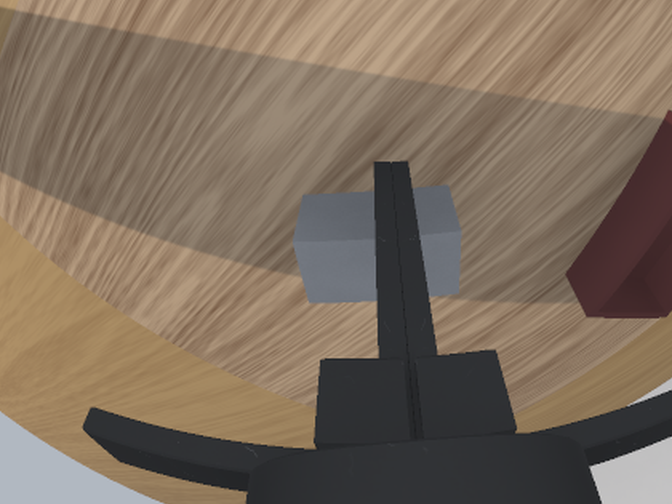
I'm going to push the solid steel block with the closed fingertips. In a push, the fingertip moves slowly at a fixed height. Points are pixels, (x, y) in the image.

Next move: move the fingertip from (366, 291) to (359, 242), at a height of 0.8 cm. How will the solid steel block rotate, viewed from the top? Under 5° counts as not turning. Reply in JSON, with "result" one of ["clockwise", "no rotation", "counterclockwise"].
{"result": "clockwise"}
